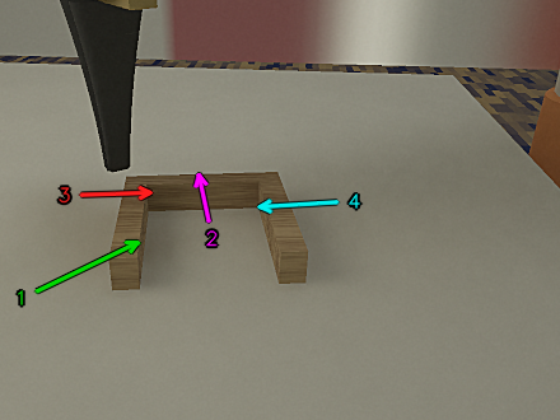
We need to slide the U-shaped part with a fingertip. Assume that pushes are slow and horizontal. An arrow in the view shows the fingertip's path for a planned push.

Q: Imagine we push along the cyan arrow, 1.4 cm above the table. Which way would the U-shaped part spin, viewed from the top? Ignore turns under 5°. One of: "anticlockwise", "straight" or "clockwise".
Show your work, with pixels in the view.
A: The push goes from (336, 202) to (259, 206).
In the view, it goes mostly left.
The center of mass is at (204, 214). Projected to the push's height, it's at (204, 209).
The push's line passes through the center of mass.
Pushing left, through the center of mass, slides it with almost no turn.
Answer: straight
